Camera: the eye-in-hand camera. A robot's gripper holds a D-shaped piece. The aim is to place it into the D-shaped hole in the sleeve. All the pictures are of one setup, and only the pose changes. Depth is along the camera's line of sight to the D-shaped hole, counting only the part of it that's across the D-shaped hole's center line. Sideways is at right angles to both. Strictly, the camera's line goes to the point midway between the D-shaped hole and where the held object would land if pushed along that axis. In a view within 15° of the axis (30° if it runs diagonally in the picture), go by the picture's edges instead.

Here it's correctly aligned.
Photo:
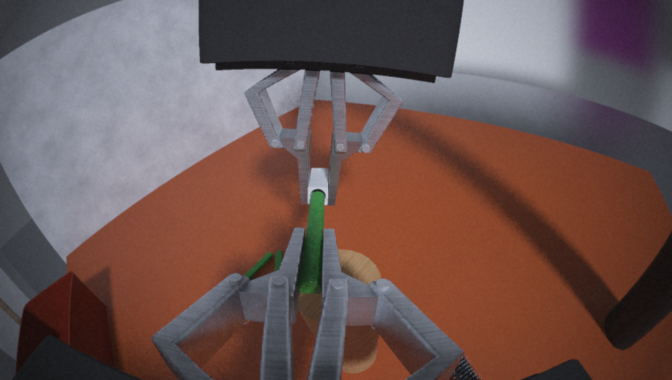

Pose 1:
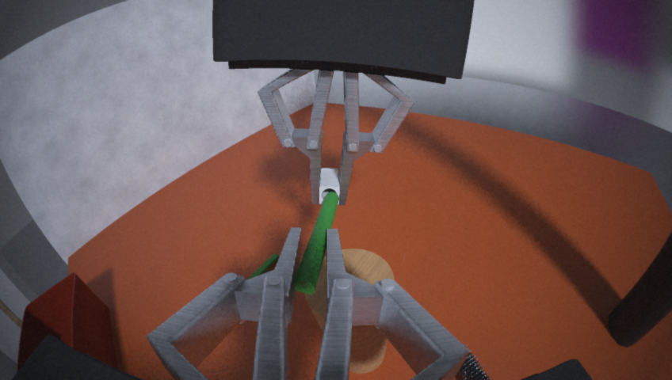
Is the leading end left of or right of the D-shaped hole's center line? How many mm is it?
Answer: 2 mm right
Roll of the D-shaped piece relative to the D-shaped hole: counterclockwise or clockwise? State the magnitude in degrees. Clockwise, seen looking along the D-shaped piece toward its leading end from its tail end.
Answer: 8° clockwise
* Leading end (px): (332, 198)

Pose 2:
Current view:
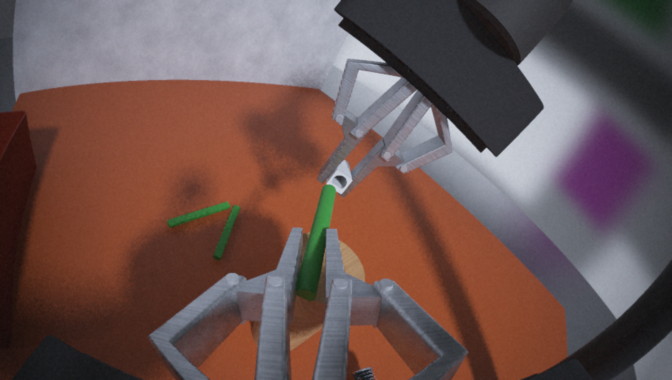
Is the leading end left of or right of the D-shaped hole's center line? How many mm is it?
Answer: 7 mm left
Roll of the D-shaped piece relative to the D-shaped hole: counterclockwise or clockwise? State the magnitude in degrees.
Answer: 3° counterclockwise
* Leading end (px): (329, 190)

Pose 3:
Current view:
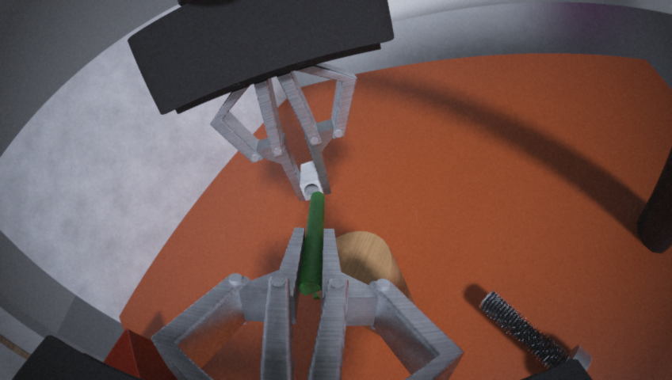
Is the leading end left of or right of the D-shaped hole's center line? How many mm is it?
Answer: 4 mm right
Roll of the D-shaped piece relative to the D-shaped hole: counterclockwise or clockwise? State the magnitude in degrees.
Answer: 12° counterclockwise
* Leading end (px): (317, 197)

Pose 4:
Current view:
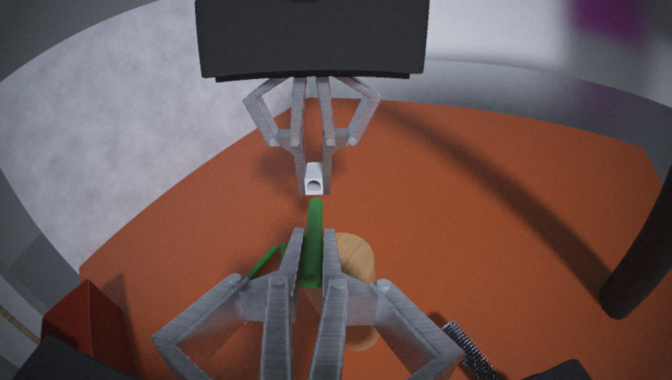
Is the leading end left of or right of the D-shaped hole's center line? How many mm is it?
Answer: 2 mm right
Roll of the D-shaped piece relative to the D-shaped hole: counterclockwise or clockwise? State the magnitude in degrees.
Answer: 1° clockwise
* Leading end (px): (316, 203)

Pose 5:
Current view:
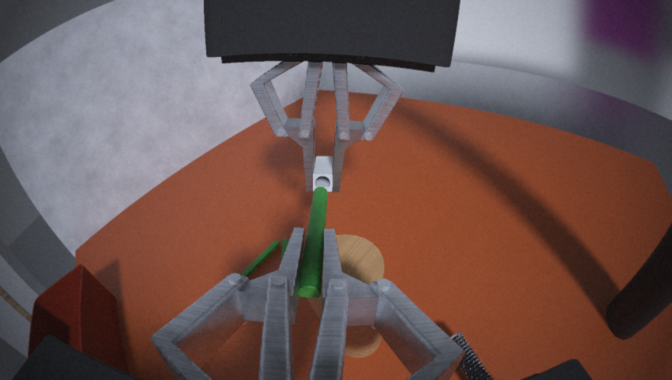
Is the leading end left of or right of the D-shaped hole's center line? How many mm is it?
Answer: 1 mm left
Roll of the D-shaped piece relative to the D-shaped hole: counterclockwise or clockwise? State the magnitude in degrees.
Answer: 1° clockwise
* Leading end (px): (320, 192)

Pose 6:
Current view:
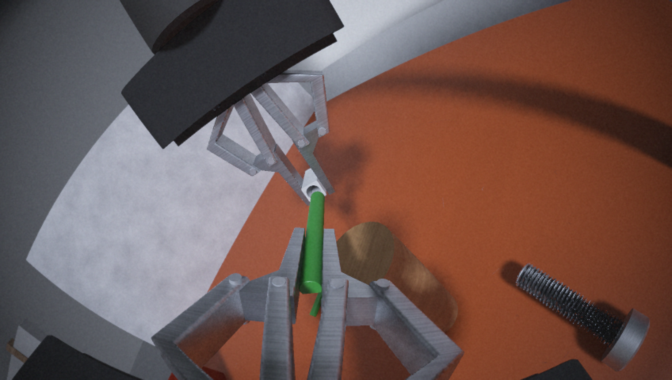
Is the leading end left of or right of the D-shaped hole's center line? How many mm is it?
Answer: 3 mm right
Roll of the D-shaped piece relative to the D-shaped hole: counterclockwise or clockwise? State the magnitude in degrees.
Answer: 21° clockwise
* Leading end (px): (317, 197)

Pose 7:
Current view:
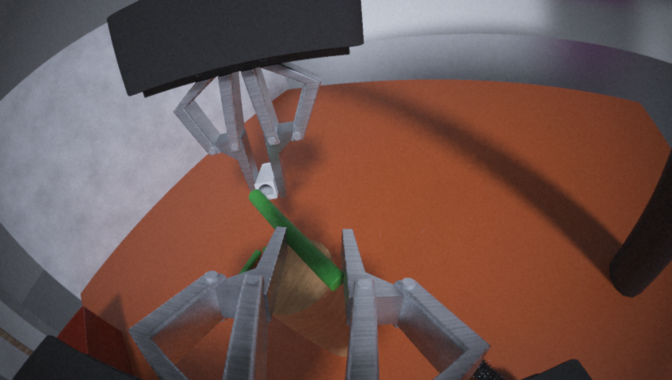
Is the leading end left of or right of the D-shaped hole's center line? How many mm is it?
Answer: 6 mm left
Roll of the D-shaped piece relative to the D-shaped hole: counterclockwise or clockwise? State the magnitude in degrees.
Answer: 6° counterclockwise
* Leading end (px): (255, 195)
